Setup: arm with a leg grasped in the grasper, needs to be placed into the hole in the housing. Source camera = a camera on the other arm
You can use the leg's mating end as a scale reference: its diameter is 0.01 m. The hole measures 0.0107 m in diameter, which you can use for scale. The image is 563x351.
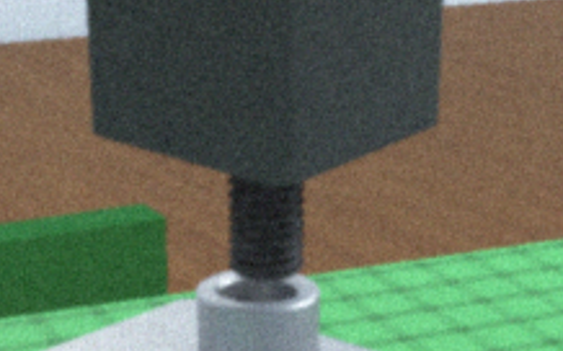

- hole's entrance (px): (258, 288)
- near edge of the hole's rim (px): (258, 302)
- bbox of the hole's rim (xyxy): [218, 275, 298, 301]
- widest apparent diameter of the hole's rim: 80 px
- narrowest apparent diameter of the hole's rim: 27 px
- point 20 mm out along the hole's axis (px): (258, 137)
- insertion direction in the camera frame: [0.00, 0.89, 0.45]
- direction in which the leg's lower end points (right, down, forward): [0.01, 0.85, 0.52]
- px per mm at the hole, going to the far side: 2.5
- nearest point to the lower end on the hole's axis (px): (258, 264)
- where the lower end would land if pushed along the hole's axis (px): (266, 290)
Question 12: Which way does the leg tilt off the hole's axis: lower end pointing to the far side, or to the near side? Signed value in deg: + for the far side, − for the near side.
+5
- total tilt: 5 degrees
